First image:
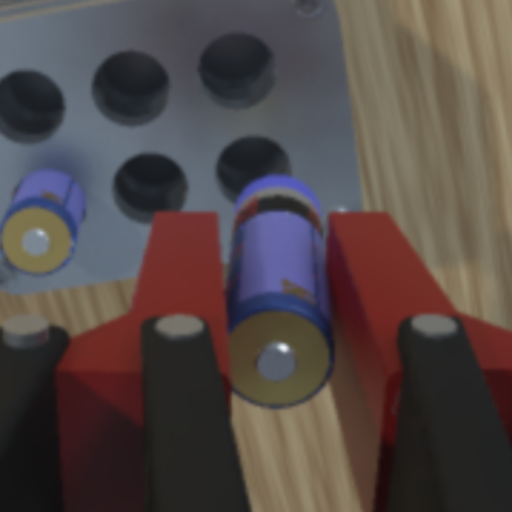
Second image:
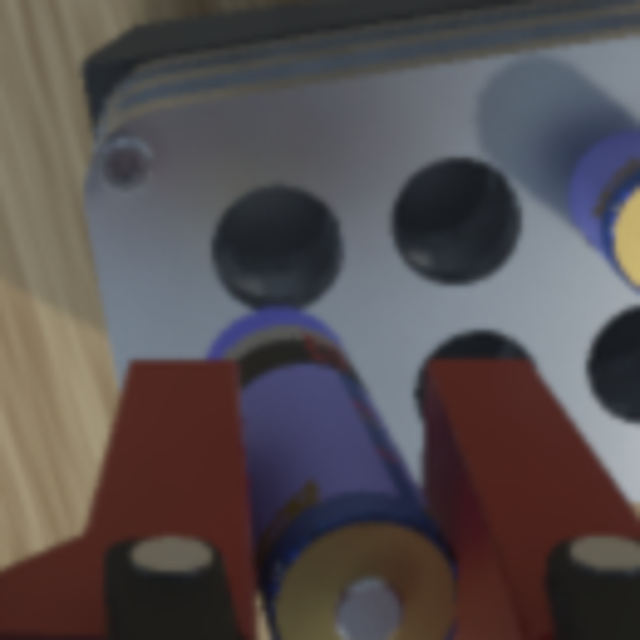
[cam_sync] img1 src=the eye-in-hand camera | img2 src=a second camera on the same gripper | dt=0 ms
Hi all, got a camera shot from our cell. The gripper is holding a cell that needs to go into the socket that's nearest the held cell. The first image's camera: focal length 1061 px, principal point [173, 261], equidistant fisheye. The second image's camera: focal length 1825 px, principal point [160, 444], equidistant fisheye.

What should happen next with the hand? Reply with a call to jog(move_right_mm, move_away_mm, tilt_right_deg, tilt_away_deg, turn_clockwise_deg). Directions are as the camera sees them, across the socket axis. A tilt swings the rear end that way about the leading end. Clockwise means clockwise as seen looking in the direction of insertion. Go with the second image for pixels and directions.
jog(2.5, -3.3, -5, -1, 0)
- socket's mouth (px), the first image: [253, 172]
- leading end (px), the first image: [277, 216]
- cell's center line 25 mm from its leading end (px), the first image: [277, 276]
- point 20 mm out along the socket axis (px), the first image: [260, 207]
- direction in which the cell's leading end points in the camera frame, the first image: [0.09, -0.38, 0.92]
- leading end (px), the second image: [275, 378]
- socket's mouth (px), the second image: [278, 250]
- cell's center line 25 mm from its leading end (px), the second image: [314, 475]
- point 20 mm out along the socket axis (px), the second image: [287, 299]
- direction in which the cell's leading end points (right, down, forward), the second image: [-0.07, -0.35, 0.93]
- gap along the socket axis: 34.3 mm
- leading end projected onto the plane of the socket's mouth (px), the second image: [261, 281]
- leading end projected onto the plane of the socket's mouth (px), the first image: [263, 154]
